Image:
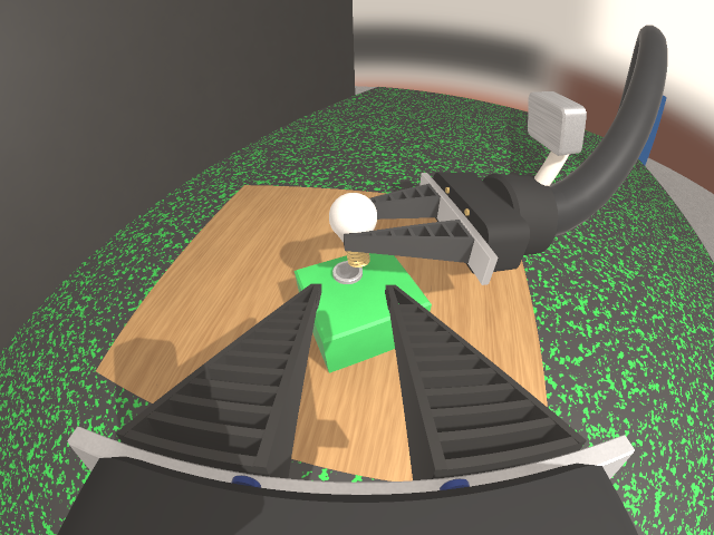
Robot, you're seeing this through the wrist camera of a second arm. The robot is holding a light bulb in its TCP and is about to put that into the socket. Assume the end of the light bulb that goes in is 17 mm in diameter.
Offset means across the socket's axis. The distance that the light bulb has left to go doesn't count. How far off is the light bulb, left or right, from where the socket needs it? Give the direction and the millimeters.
8.9 mm right
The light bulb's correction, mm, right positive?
-8.9 mm
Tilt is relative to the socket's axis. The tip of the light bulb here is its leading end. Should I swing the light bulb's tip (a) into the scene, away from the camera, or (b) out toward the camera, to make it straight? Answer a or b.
a
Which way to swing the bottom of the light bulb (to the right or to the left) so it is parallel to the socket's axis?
Left
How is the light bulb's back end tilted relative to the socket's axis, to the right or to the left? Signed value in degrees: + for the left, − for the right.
5
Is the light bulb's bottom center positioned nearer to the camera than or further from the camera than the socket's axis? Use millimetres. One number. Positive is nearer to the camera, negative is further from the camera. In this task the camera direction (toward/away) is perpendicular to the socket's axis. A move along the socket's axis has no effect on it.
-0.9
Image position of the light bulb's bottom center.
[359, 261]
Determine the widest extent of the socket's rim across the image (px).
24 px
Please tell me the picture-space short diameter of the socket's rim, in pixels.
16 px
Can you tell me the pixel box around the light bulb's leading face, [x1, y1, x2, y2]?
[348, 255, 369, 267]
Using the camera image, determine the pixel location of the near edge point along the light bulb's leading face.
[359, 267]
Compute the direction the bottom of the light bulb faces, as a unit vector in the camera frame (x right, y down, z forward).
[0.12, 0.79, 0.60]
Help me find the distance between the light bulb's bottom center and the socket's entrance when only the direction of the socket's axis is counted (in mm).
7.6 mm
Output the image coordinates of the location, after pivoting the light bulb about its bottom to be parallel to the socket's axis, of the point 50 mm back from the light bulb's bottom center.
[357, 203]
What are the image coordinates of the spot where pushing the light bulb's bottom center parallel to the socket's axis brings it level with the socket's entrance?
[359, 269]
